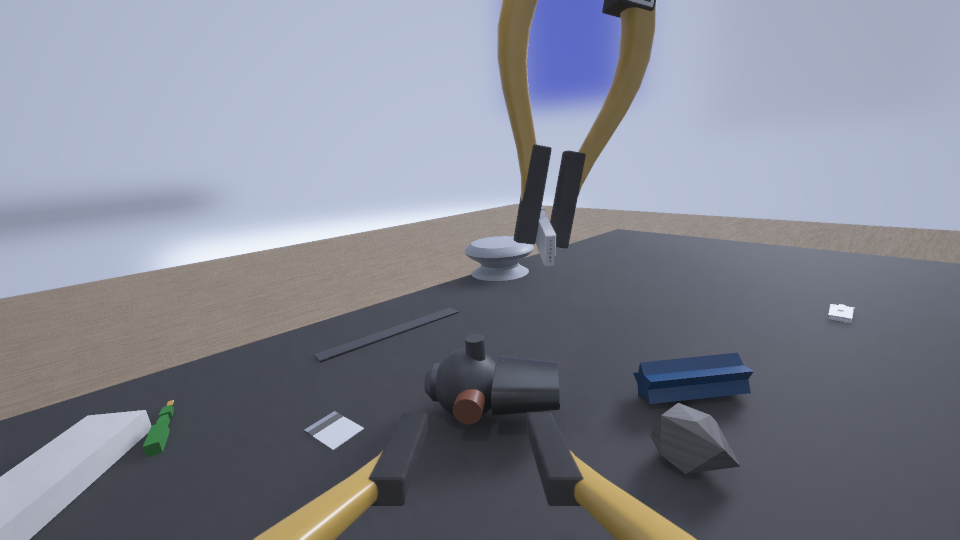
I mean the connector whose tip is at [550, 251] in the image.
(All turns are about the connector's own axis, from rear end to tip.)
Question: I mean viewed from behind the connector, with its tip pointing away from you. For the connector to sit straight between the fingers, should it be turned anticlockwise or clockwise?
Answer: anticlockwise

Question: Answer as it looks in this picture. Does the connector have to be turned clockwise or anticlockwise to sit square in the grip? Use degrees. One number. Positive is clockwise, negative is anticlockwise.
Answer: 15
